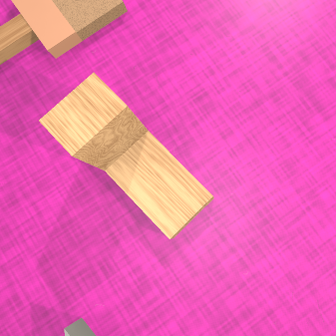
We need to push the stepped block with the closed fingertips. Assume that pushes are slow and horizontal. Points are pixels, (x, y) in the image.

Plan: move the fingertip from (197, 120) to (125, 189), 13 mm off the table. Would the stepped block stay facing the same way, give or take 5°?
No
